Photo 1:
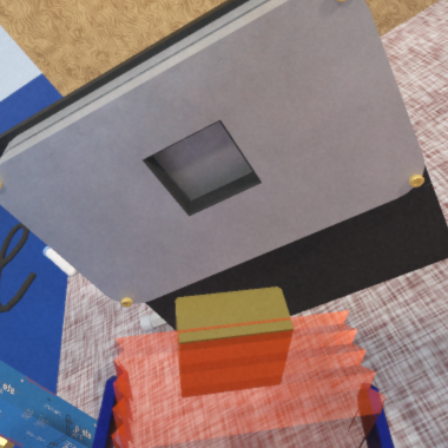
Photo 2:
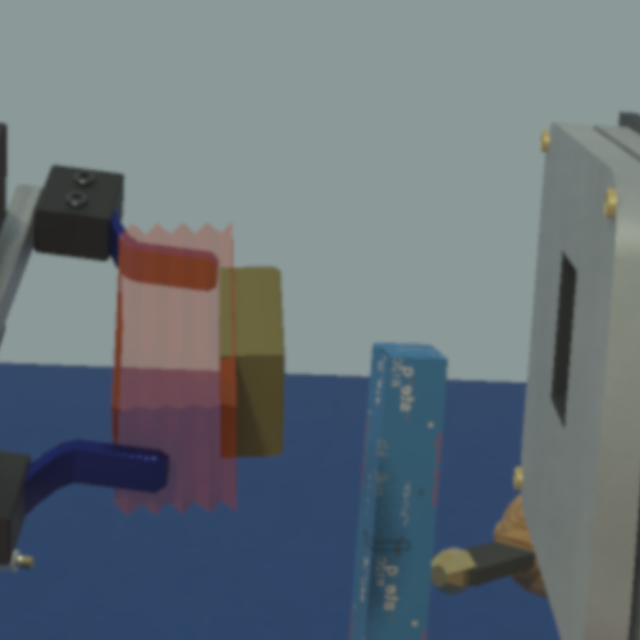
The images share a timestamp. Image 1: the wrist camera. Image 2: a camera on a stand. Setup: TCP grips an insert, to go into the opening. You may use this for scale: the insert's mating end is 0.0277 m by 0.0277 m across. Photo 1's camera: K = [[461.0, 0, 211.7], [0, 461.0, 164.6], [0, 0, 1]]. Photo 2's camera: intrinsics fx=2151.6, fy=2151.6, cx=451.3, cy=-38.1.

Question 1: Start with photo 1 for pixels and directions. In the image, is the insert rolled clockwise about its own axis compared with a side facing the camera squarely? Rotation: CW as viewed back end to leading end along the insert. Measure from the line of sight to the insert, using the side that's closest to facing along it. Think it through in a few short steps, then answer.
Across its leading end, its midline runs from (178, 326) to (272, 315)
Square to the camera, that would run from (179, 330) to (272, 311)
So it's rolled about 9° clockwise
=> Yes
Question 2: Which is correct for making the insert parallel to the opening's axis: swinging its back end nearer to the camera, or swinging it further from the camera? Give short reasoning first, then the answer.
If it were straight, the insert would be seen about 55° from end-on
It's seen about 58° from end-on
Its back end leans 58 - 55 = 3° further from the camera, so its leading end points nearer to the camera
=> Nearer
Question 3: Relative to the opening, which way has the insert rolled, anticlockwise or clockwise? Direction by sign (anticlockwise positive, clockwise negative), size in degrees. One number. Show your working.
Across its leading end, its midline runs from (178, 326) to (272, 315)
Matched to the opening, that would run from (185, 339) to (267, 301)
So it's rolled about 31° clockwise
=> -31
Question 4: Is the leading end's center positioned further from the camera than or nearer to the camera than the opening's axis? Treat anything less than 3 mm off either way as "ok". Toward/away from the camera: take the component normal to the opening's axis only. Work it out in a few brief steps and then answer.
Photo 1: leading end at (225, 320), opening at (203, 171)
Photo 2: leading end at (282, 360), opening at (563, 337)
Let g be the gap along the axis, d the offset away from photo 1's camera, and s the offset to the right in photo 1
s ≈ 4.2 mm
In photo 1 it looks 41.8 mm out along the axis: 0.61 g + 0.8 d - 0.02 s = 41.8
In photo 2 it looks 58.3 mm out along the axis: 0.99 g + 0.06 d - 0.09 s = 58.3
Solving: g = 58.8 mm, d = 7.5 mm
=> Further
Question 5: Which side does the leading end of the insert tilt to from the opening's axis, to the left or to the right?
Left
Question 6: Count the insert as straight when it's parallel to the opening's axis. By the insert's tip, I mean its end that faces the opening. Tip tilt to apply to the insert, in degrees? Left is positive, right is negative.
-6°
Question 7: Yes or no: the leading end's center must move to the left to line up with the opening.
Yes
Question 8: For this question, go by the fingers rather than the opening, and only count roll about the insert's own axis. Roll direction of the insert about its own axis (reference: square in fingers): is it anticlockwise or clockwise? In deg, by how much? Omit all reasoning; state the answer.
0°
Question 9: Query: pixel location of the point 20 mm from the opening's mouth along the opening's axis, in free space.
(205, 207)
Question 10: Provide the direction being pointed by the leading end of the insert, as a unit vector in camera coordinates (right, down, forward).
[-0.14, -0.62, 0.77]
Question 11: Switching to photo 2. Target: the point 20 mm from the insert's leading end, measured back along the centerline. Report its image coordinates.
(185, 362)
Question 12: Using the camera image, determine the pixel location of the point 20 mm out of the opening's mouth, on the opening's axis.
(468, 330)
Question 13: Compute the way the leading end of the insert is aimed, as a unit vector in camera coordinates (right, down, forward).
[0.99, -0.01, 0.11]
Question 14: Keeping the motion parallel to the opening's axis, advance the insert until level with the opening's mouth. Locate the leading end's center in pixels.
(560, 379)
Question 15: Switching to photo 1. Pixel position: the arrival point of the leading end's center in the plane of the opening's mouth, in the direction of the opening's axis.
(215, 187)
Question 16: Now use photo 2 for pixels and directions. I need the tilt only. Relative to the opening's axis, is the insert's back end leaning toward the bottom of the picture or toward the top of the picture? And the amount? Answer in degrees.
Down, 5°
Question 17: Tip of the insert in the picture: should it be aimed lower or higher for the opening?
lower
